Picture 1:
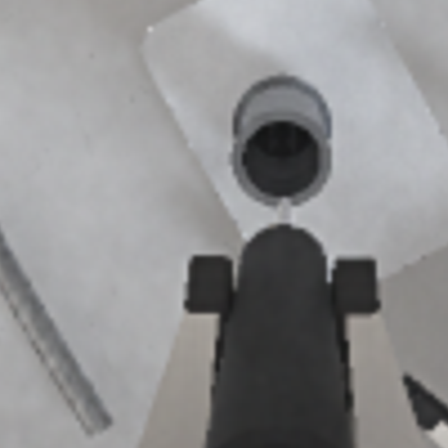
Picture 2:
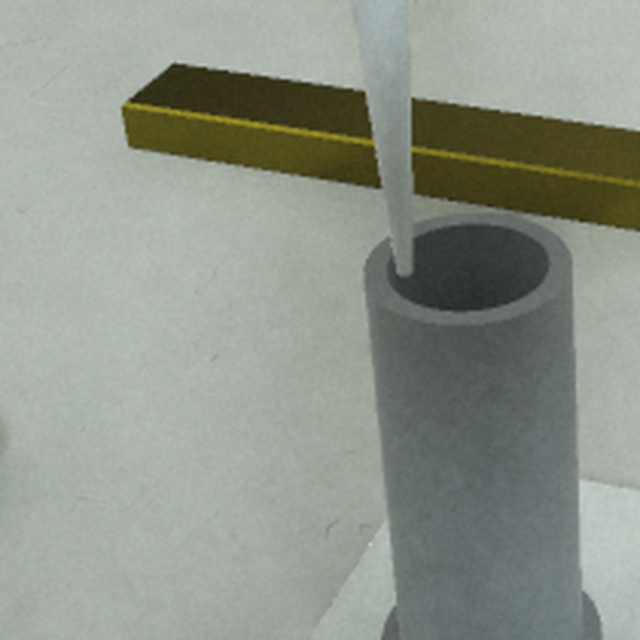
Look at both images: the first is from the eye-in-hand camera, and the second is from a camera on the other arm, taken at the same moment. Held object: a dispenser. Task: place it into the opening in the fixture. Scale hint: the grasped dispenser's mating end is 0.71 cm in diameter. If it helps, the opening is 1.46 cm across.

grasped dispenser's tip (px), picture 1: (285, 200)
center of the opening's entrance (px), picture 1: (281, 159)
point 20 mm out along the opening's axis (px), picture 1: (281, 179)
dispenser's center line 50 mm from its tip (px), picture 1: (283, 277)
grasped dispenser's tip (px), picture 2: (405, 271)
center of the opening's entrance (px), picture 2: (468, 266)
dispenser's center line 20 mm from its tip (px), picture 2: (385, 59)
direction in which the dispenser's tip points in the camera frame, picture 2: [0.03, 0.86, 0.52]
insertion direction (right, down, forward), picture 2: [0.02, 0.85, 0.52]
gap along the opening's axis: 3.0 mm
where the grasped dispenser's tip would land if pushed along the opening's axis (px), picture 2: (407, 300)
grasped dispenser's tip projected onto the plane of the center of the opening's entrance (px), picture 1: (285, 197)
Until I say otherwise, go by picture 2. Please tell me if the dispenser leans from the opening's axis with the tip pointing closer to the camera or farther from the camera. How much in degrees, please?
0°
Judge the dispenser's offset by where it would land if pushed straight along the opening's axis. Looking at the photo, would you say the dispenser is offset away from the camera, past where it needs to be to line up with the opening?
No
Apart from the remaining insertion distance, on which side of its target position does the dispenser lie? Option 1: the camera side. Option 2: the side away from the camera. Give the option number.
1
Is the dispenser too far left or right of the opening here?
left
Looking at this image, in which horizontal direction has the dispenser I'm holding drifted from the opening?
To the left.
